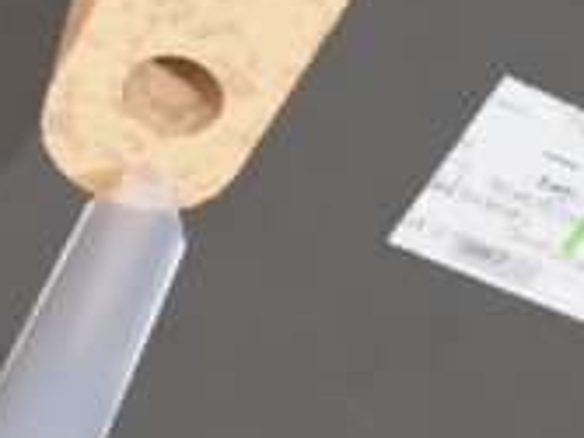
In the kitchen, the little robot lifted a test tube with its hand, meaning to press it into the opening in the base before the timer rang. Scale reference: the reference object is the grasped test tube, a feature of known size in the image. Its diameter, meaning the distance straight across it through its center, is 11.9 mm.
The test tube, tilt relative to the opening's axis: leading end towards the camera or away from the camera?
Away
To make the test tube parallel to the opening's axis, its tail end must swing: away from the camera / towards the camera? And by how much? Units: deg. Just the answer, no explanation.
3 degrees away
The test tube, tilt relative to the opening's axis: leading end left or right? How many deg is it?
9 degrees right
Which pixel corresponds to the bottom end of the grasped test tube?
(157, 181)
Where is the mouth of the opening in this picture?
(173, 96)
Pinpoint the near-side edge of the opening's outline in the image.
(180, 55)
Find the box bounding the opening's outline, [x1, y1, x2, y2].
[122, 55, 224, 136]
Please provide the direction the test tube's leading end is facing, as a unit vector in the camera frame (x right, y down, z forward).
[0.16, -0.60, 0.79]
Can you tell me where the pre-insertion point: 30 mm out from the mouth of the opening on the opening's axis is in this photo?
(146, 256)
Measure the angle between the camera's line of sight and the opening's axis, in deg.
37
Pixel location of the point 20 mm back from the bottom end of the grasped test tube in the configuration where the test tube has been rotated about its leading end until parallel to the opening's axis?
(137, 297)
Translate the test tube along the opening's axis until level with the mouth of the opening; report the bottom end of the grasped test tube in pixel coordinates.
(171, 96)
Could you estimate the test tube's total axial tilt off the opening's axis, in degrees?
10
